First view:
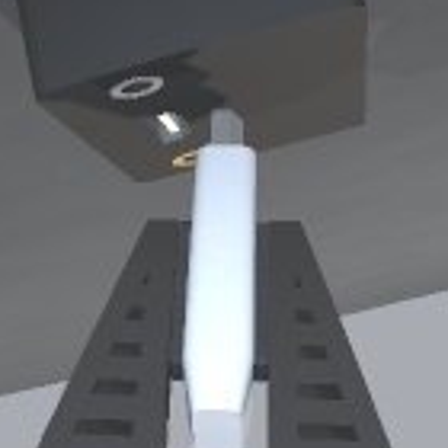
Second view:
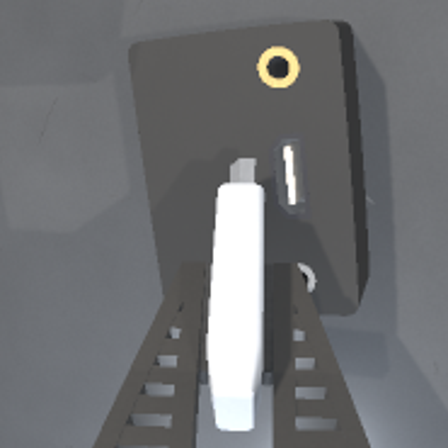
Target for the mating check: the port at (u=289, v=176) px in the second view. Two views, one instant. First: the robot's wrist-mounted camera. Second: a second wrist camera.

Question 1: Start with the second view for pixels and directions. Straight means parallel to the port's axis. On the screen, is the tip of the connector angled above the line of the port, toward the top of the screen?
Yes
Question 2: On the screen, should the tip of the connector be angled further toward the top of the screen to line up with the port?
No
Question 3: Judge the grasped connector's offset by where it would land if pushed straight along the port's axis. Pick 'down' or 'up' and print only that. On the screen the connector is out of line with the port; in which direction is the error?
down
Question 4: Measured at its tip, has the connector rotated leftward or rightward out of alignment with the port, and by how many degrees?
Leftward, 13°
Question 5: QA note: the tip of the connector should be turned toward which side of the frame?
Right
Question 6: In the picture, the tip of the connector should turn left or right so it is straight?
right
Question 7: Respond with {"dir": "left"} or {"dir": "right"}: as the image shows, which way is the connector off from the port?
{"dir": "left"}
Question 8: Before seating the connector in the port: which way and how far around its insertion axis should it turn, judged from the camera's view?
counterclockwise 11°
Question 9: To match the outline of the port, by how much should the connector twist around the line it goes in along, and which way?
Anticlockwise, 11°.
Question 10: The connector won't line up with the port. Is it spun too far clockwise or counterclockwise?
It's spun 11° too far clockwise.
